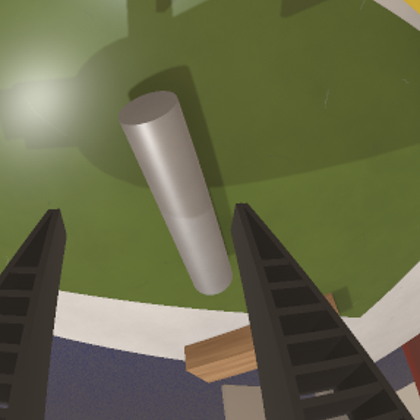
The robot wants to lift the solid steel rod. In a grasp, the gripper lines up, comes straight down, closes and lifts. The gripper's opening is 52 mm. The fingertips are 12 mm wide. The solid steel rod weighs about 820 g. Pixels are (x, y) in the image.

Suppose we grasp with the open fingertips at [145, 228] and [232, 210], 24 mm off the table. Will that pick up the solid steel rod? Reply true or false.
false
